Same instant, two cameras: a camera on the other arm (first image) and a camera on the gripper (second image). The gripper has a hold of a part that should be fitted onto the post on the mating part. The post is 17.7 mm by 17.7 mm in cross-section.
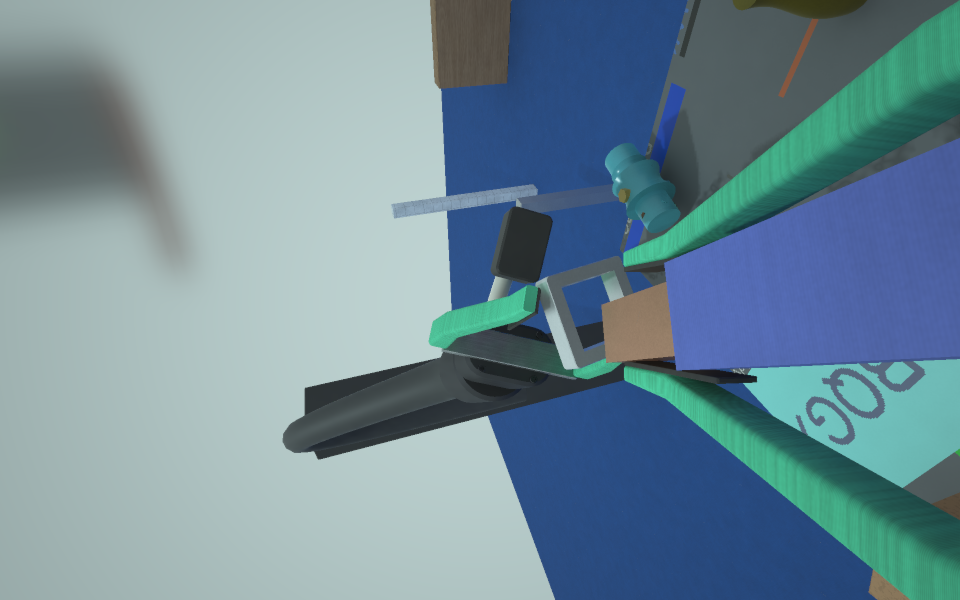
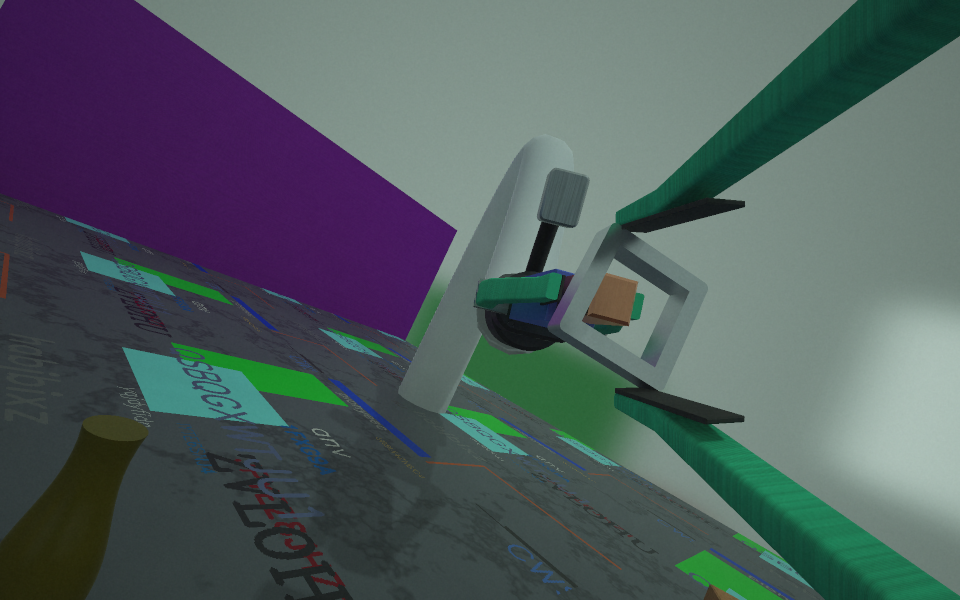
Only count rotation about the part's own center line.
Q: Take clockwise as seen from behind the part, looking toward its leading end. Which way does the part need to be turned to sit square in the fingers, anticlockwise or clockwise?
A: anticlockwise
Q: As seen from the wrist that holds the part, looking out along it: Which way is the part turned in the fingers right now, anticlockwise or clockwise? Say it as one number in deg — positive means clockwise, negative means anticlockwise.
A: +31
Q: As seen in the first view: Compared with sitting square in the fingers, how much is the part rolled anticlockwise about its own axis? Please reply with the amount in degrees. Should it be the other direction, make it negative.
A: +31
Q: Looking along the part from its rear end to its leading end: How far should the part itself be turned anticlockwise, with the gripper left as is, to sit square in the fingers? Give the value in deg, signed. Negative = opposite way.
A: +31
